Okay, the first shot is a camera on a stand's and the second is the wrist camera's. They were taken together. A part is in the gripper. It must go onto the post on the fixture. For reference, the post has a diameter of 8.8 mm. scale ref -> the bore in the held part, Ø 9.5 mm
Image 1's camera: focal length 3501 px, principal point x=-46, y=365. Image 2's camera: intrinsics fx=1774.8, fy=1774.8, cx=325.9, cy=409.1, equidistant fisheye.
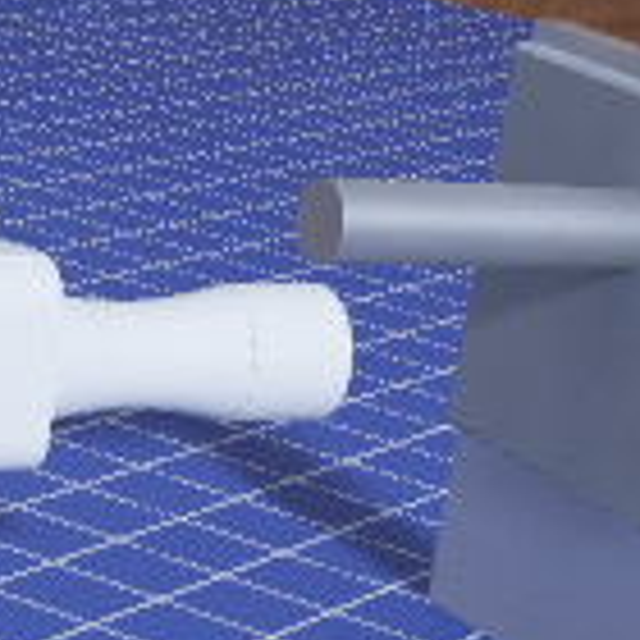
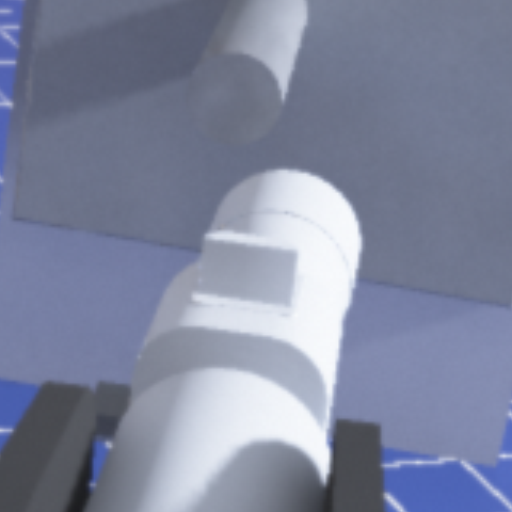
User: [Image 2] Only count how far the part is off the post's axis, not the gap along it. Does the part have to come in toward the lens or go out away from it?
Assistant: in

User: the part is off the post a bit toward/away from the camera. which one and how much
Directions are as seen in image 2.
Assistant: away, 10.9 mm

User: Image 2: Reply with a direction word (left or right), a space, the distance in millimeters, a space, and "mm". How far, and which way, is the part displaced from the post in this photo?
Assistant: right 8.1 mm

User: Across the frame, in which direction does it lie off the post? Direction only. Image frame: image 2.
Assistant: right

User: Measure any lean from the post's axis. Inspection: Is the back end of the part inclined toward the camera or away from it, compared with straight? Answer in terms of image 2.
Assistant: The back end is inclined 2.1° away from the camera.
